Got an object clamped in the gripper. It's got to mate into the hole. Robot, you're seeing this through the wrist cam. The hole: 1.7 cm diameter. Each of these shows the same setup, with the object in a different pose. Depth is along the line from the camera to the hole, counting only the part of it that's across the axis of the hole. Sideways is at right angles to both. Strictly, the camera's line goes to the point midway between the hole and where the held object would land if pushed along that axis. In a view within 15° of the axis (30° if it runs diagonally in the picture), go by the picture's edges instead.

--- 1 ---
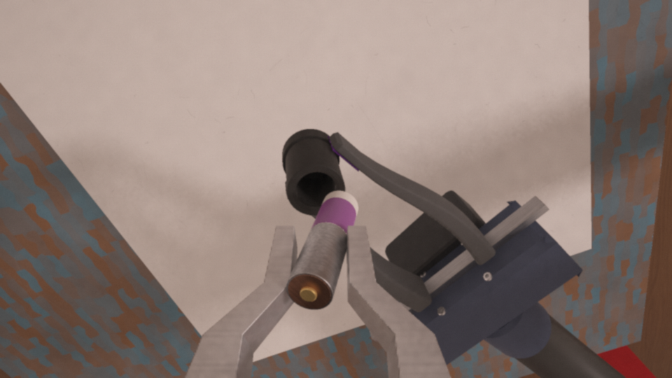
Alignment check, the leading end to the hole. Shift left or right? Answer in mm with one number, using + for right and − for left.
-9
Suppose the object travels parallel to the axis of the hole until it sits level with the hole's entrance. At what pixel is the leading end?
(337, 193)
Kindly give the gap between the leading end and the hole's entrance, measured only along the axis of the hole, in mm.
10

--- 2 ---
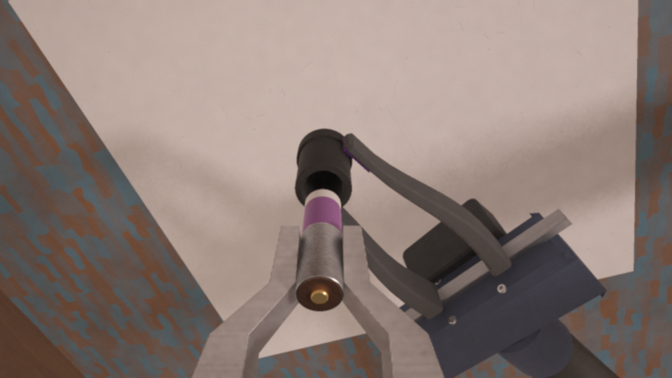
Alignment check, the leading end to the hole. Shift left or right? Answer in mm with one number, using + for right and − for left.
0
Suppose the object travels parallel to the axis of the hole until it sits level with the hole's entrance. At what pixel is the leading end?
(323, 189)
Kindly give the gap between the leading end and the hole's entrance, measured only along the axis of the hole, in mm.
12

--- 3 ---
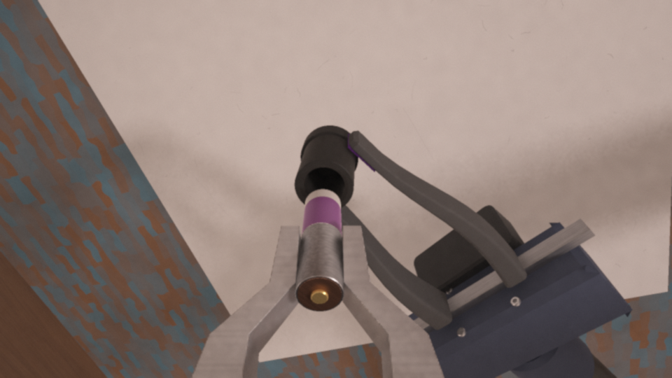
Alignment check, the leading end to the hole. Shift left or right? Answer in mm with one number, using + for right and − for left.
-1
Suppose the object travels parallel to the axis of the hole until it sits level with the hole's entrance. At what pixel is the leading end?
(324, 196)
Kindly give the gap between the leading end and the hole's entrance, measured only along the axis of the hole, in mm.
6

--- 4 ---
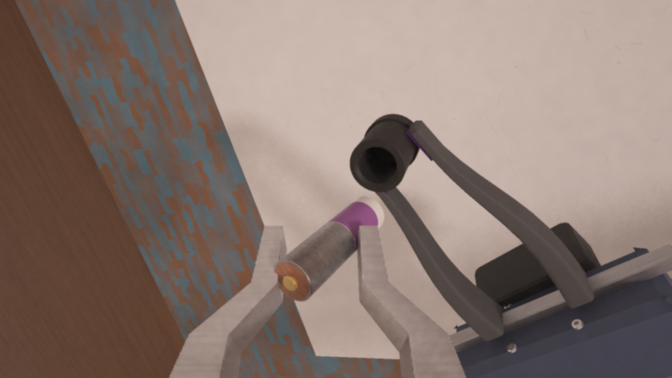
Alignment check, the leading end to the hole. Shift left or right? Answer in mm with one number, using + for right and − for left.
-7
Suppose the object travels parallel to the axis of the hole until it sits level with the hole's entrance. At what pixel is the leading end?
(380, 191)
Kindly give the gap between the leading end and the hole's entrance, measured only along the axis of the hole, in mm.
20
